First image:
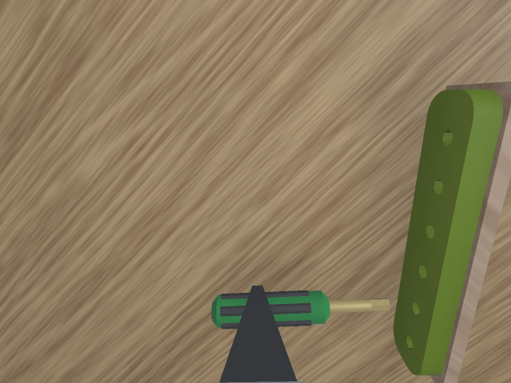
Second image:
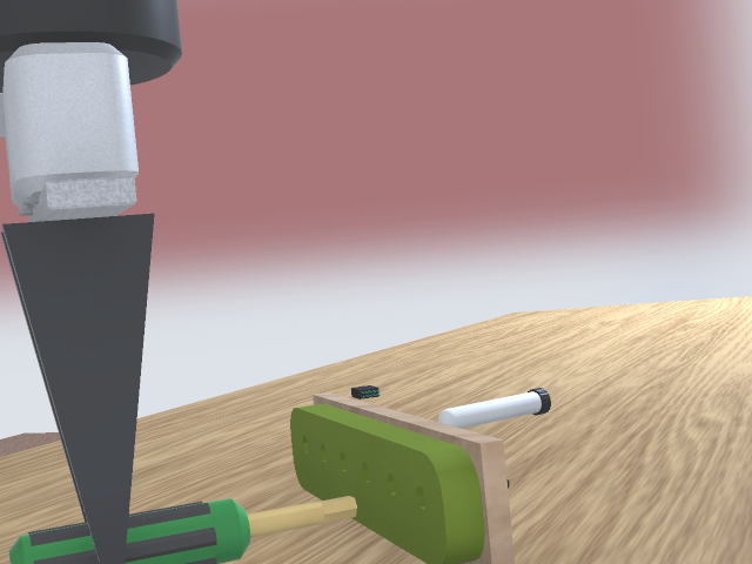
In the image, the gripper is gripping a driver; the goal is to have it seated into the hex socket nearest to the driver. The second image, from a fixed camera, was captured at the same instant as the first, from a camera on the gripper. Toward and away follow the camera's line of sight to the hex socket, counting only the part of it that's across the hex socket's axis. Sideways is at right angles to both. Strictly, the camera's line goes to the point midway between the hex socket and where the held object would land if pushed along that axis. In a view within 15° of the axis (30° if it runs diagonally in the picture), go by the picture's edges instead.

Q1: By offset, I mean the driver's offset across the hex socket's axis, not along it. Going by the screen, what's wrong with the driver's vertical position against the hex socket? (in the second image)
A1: It's low

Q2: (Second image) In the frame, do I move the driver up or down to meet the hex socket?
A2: up

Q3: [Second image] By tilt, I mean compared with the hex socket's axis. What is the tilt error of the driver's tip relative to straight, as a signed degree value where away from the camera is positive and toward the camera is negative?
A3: +2°

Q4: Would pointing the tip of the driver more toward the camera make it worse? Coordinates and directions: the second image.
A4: No

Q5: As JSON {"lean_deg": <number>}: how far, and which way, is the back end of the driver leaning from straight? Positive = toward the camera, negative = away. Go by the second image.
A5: {"lean_deg": 2}
